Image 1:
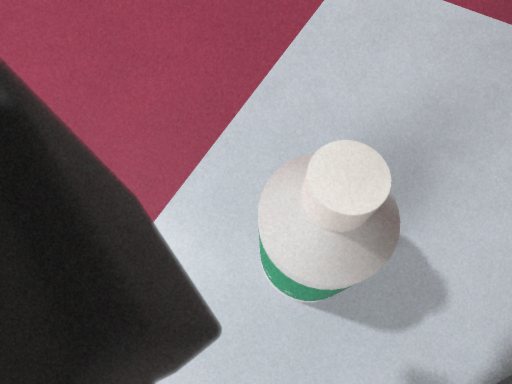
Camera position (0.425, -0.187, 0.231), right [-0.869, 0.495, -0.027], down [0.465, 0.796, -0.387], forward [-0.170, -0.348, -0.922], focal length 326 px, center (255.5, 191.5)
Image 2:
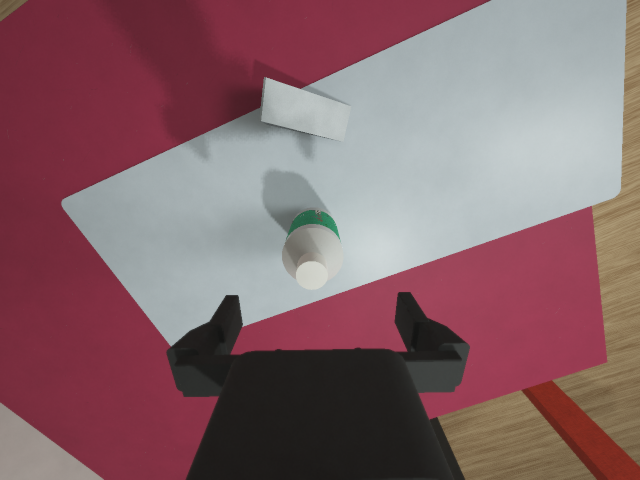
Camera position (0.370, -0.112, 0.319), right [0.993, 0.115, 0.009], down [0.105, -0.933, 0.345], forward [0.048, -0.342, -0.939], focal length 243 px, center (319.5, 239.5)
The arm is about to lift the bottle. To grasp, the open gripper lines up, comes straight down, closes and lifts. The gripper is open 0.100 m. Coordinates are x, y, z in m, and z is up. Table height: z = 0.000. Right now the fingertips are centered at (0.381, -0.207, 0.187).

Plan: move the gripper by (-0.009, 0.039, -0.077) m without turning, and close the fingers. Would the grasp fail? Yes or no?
Yes

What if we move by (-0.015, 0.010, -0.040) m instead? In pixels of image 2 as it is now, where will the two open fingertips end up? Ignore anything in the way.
(236, 266) and (363, 264)

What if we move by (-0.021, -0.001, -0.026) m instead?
(223, 287) and (357, 285)

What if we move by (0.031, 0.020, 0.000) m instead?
(290, 288) and (450, 286)

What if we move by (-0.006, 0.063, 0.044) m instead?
(193, 242) and (451, 237)

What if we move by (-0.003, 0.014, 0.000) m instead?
(236, 291) and (396, 288)

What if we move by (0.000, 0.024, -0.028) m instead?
(252, 259) and (391, 256)

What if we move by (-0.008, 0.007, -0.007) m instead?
(231, 294) and (382, 292)

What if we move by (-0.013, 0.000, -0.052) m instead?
(243, 271) and (362, 269)
